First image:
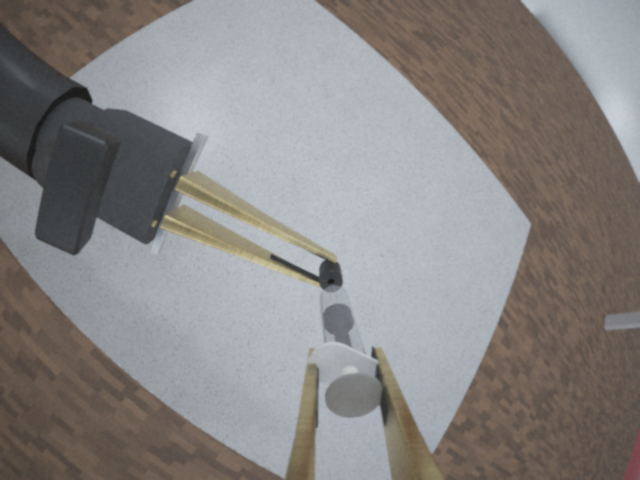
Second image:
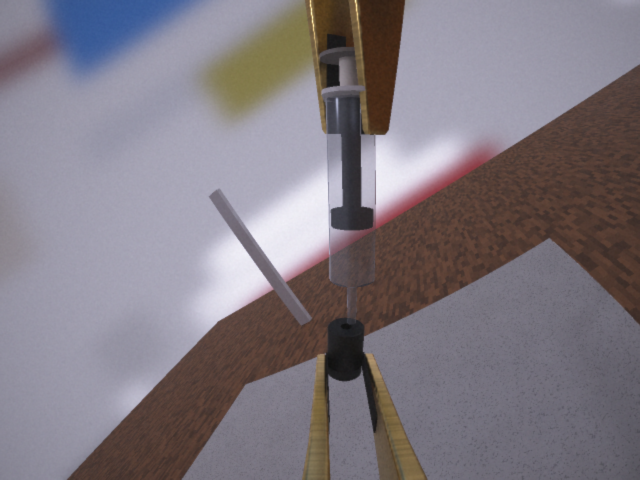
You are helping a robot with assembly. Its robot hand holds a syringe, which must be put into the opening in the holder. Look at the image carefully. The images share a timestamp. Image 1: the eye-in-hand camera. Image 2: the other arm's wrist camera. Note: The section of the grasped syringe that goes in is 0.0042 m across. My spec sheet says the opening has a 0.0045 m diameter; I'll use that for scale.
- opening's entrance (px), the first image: [331, 281]
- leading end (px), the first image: [331, 286]
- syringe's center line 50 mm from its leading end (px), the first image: [339, 325]
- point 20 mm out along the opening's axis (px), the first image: [332, 295]
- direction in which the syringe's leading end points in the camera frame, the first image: [-0.05, -0.26, 0.96]
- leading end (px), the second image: [351, 322]
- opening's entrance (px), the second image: [346, 326]
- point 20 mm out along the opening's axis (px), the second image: [347, 281]
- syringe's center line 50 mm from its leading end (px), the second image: [351, 200]
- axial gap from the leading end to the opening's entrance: 0.9 mm
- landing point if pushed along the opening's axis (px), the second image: [351, 324]
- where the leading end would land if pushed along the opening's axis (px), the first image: [331, 285]
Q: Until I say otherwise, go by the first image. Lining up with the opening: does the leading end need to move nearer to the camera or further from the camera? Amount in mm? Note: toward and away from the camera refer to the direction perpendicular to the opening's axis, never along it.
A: nearer, 2.7 mm
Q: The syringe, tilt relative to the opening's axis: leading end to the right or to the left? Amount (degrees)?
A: left, 3°
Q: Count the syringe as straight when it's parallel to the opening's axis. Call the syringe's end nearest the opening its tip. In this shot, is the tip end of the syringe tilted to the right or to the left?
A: It's tilted to the left.
